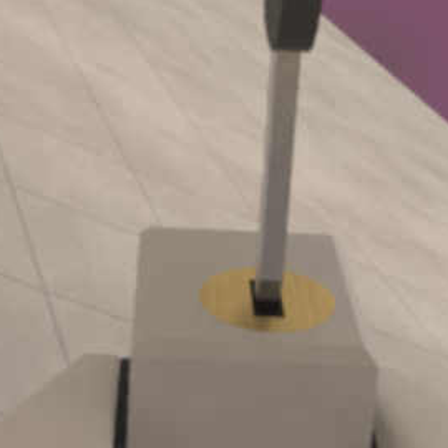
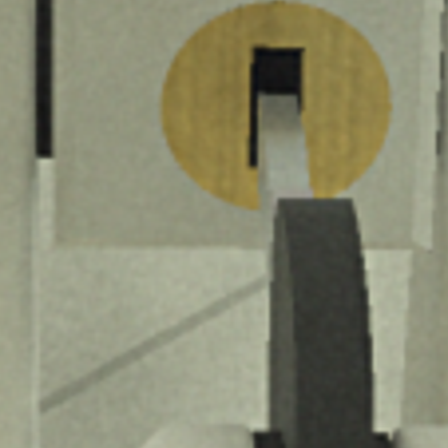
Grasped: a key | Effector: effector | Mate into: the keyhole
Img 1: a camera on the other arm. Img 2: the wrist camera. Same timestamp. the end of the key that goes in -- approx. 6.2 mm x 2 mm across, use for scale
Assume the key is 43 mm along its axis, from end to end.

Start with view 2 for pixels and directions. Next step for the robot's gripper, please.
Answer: It's lined up and straight, so slide it straight in.
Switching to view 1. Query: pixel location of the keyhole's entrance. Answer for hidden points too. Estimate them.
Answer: (266, 298)
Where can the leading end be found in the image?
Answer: (266, 294)
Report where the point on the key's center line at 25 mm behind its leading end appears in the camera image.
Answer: (287, 23)
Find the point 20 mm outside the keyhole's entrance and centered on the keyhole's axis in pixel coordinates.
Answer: (282, 85)
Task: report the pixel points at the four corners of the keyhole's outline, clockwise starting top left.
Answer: (248, 279), (278, 281), (285, 318), (253, 316)
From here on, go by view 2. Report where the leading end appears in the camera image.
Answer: (276, 110)
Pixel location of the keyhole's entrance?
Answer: (275, 107)
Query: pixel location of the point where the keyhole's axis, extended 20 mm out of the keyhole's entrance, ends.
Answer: (297, 292)
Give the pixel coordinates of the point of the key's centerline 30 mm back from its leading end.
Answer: (311, 411)
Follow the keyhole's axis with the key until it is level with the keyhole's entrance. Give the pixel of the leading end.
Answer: (275, 107)
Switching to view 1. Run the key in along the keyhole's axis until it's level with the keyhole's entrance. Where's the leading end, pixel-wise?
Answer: (266, 298)
